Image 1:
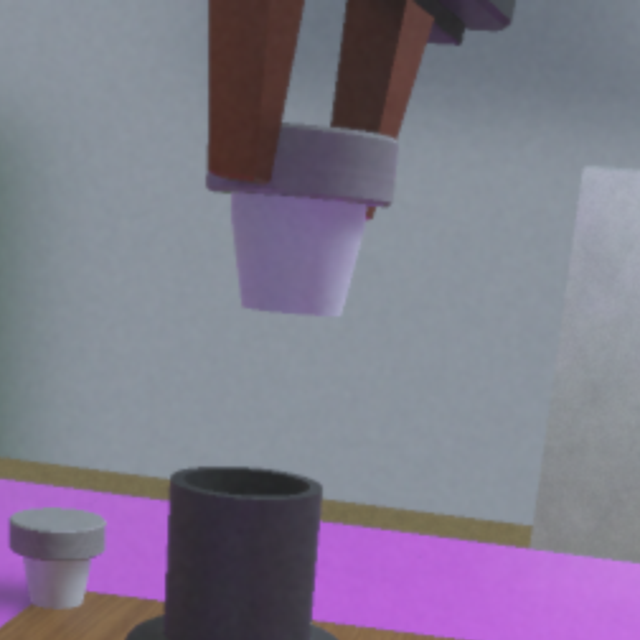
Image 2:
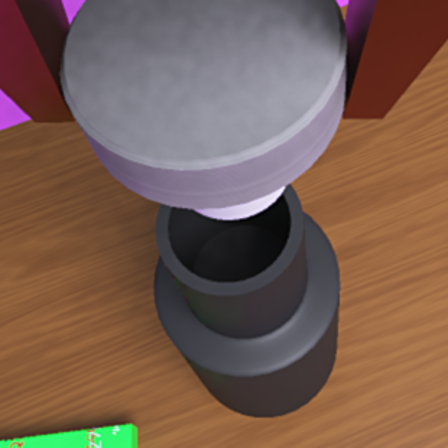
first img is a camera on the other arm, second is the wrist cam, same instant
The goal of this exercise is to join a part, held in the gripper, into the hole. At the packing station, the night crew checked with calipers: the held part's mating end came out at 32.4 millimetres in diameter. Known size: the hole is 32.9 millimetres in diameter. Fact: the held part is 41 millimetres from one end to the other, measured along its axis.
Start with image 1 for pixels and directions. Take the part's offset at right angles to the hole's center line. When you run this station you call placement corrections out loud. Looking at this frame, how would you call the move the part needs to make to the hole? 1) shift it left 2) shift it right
1

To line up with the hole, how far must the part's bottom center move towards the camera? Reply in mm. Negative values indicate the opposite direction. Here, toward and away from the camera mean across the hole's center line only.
1.7

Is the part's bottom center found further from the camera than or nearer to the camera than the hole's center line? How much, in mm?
Further, 1.7 mm
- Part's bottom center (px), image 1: (291,310)
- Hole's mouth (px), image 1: (246,481)
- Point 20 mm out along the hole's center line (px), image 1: (251,403)
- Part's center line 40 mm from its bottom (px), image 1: (304,137)
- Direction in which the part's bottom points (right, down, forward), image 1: [-0.08, 0.95, 0.30]
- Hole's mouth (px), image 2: (228,222)
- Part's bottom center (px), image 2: (231,163)
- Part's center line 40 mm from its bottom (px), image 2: (201,43)
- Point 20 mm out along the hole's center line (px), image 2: (218,188)
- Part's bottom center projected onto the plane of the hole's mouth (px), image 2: (250,243)
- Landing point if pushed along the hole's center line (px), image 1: (279,483)
